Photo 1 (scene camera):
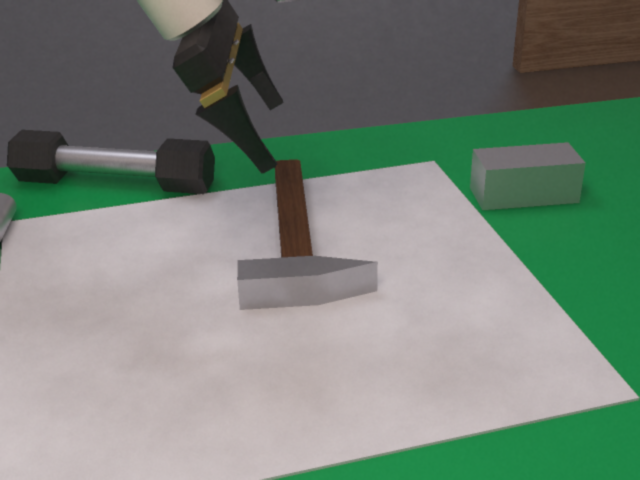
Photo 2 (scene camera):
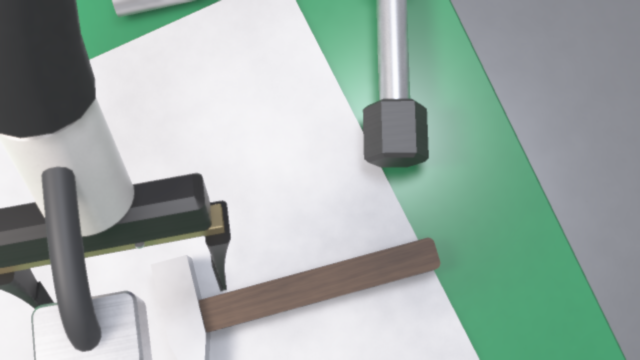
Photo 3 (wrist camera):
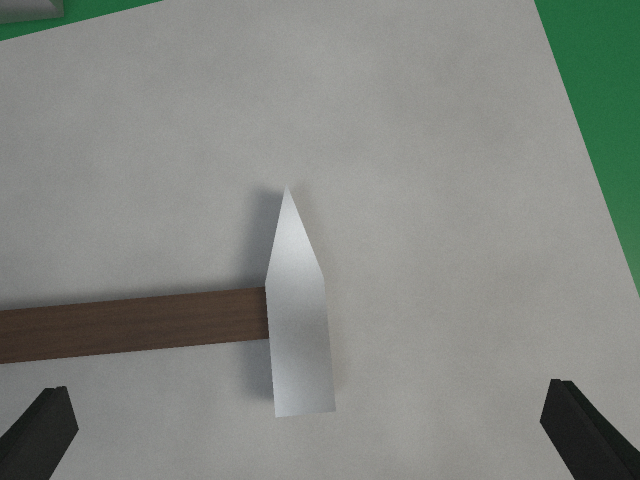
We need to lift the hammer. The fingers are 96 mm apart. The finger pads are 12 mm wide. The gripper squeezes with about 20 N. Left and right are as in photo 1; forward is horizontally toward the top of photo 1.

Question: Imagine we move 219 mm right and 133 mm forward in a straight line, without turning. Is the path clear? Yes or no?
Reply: Yes
